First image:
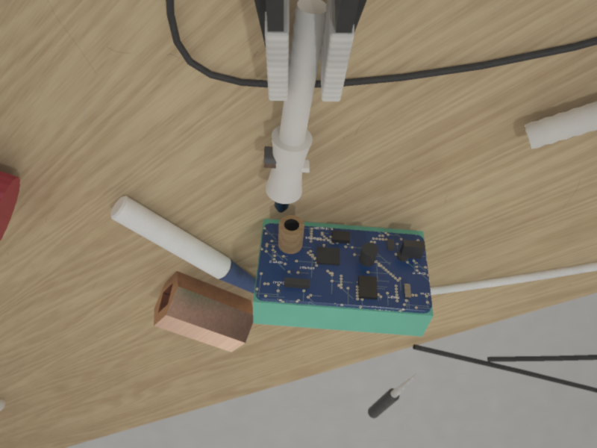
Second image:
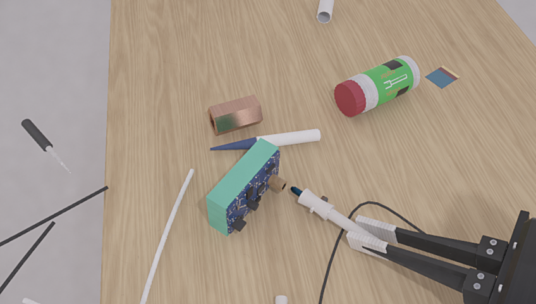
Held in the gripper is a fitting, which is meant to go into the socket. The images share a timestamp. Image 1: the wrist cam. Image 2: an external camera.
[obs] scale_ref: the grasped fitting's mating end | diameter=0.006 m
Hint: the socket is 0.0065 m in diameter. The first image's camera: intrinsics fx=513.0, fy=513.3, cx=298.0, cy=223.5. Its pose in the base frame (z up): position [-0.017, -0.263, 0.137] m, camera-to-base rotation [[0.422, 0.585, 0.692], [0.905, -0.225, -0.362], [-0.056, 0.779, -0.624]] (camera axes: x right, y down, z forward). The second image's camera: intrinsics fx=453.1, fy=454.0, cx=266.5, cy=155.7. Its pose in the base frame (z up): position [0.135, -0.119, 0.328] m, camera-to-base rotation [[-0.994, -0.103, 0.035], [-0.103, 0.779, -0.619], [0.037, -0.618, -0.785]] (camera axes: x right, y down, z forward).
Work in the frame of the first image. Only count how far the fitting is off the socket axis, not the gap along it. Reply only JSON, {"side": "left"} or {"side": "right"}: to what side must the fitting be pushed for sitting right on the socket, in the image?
{"side": "right"}

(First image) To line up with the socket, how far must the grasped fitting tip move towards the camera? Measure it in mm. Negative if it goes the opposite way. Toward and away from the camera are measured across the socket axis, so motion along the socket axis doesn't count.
3.9

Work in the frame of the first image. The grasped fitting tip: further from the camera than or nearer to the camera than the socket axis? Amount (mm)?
3.9 mm further

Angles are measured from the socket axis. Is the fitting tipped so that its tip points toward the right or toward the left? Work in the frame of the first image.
Its tip points toward the left.

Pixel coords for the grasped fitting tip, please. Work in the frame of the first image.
(280,209)

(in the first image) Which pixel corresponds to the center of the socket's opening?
(291,224)

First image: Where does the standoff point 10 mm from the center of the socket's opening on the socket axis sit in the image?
(292,209)

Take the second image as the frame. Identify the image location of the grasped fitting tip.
(291,187)

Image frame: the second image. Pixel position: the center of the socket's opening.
(283,186)

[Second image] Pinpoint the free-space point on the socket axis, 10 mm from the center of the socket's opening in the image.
(293,192)

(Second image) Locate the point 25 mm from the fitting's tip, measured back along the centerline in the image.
(314,203)

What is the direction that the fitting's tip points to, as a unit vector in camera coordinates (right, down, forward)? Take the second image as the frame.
[-0.79, -0.50, 0.36]

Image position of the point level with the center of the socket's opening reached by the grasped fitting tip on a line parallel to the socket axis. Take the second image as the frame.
(286,185)

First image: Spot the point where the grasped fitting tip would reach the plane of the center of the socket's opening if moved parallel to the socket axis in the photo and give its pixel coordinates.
(280,217)

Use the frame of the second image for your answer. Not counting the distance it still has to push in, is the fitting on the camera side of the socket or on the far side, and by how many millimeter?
On the far side, 5.8 mm.

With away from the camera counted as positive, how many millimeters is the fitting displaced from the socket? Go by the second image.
5.8 mm
